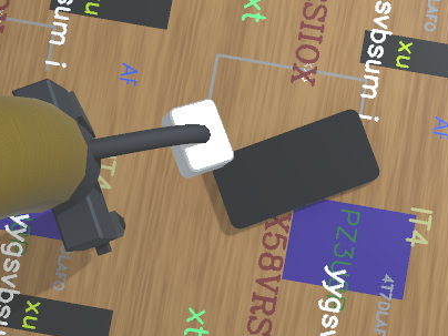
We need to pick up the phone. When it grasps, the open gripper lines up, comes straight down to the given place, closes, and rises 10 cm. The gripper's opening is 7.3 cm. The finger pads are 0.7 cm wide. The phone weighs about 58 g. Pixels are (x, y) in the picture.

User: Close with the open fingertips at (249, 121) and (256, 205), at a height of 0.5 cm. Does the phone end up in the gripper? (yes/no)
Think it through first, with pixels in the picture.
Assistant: Way in: a finger hits the phone at (259, 204).
Answer: no
